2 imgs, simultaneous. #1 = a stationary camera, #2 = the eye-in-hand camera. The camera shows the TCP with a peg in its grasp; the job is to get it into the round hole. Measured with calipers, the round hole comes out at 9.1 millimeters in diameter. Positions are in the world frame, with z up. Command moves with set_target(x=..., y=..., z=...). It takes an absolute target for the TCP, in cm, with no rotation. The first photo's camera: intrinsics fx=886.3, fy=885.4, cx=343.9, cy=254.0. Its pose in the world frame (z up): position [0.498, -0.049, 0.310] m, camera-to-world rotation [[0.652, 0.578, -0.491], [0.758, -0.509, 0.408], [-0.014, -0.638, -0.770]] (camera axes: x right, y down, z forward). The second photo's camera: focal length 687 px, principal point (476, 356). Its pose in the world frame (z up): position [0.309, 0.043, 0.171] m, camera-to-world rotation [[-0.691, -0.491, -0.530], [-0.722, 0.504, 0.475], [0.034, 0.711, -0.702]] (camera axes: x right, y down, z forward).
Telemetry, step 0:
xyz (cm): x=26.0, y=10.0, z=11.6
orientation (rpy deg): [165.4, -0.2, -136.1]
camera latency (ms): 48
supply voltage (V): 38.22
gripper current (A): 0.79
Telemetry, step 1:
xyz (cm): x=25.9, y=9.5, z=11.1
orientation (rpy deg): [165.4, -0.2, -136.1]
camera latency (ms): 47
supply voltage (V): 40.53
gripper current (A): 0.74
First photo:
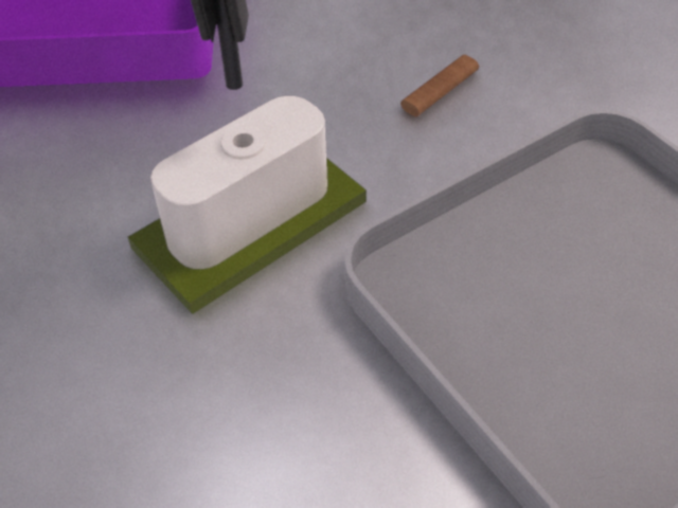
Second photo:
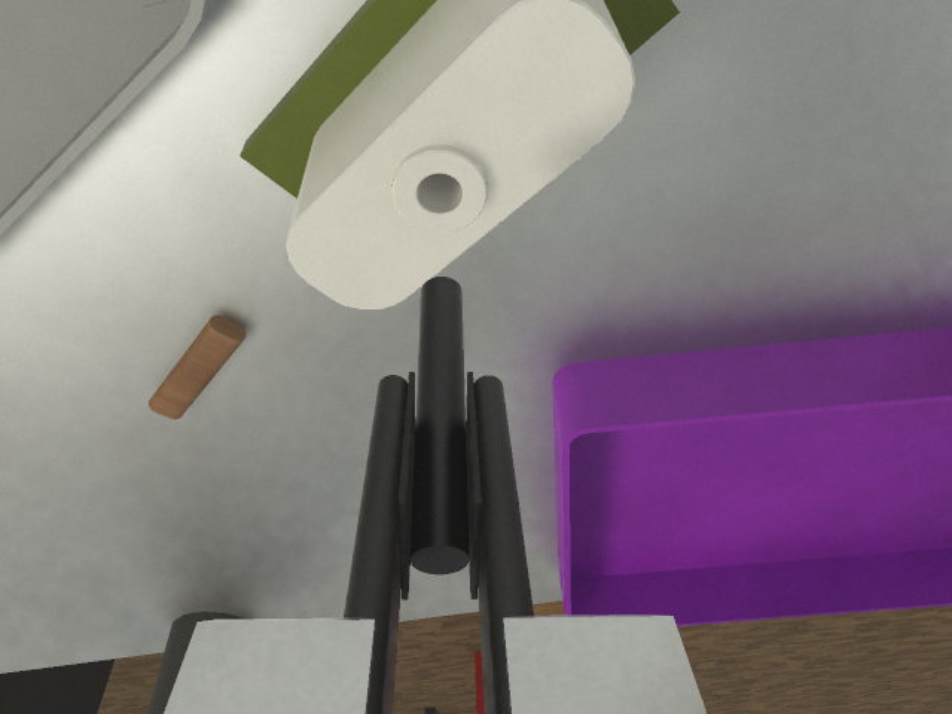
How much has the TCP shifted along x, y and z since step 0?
x=-0.1, y=-0.5, z=-0.5
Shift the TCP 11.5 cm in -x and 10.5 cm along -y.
set_target(x=14.4, y=-1.0, z=11.1)
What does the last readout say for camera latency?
47 ms
